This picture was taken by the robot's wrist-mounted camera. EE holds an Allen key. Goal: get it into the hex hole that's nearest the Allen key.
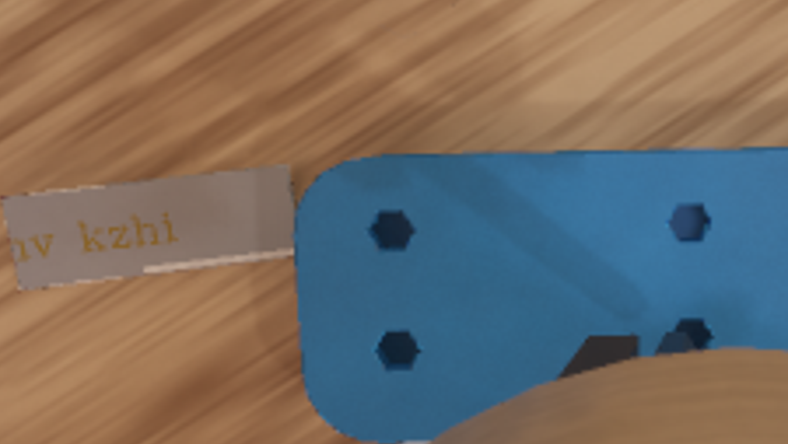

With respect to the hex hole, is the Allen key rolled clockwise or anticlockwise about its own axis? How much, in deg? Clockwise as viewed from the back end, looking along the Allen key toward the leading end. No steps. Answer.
0 degrees

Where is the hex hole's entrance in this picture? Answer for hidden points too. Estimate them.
[691, 337]

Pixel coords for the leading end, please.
[676, 349]

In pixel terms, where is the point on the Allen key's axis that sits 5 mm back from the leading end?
[675, 352]

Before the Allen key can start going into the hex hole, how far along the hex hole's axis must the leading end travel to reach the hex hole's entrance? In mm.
Unclear from nearly end-on: probably 3 to 25 mm. A look from the side would settle it.

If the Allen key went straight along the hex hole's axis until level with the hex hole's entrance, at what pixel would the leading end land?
[672, 337]
